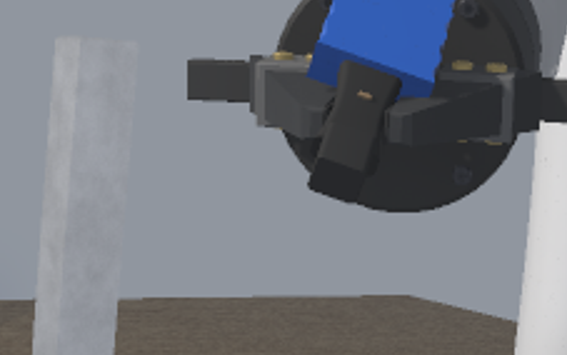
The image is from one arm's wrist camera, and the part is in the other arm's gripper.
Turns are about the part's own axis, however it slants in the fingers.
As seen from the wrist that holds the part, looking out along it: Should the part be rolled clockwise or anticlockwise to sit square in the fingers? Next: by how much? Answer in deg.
Clockwise, 19 degrees
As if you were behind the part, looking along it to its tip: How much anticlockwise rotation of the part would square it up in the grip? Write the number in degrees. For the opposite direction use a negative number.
-19
